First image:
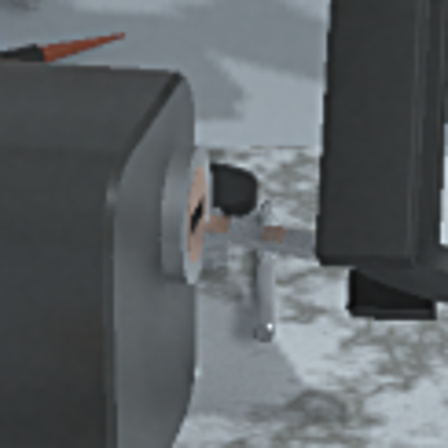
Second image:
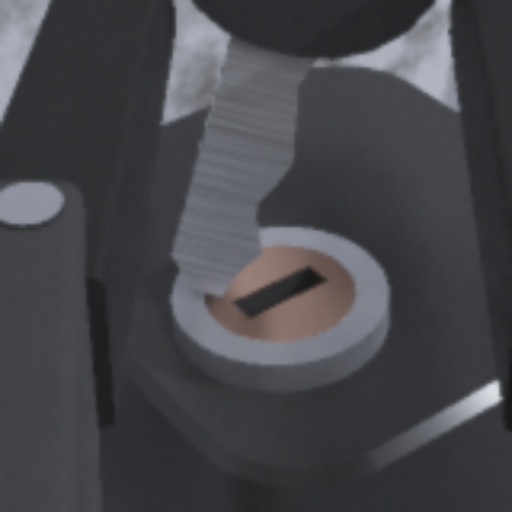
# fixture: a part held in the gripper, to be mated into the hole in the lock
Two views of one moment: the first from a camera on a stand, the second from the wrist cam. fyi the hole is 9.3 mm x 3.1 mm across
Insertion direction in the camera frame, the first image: [-0.99, -0.06, 0.09]
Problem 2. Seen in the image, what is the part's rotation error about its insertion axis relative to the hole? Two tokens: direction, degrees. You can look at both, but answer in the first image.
clockwise 37
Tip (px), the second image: [208, 287]
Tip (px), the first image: [209, 225]
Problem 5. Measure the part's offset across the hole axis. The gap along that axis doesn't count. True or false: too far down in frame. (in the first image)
True
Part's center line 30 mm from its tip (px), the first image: [384, 261]
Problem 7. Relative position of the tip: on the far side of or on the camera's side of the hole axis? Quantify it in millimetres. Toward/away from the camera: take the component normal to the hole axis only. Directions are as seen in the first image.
Far side, 7 mm
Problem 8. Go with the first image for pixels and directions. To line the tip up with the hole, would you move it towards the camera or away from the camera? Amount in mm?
Towards, 7 mm
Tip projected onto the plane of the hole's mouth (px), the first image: [204, 225]
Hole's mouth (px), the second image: [280, 291]
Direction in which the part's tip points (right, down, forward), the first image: [-0.90, -0.17, 0.41]
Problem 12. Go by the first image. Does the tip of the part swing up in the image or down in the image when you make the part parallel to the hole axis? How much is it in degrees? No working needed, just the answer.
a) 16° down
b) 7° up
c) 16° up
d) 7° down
d
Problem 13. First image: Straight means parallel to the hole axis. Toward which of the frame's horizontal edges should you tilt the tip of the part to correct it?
Toward the bottom edge
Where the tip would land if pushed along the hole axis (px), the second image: [209, 293]
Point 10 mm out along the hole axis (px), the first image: [263, 219]
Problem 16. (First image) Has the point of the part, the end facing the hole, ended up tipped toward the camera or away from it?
Away from it
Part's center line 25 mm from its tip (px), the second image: [276, 49]
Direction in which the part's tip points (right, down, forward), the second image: [-0.26, 0.92, 0.29]
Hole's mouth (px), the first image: [197, 214]
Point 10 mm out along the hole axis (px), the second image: [276, 207]
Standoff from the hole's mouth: 1 mm
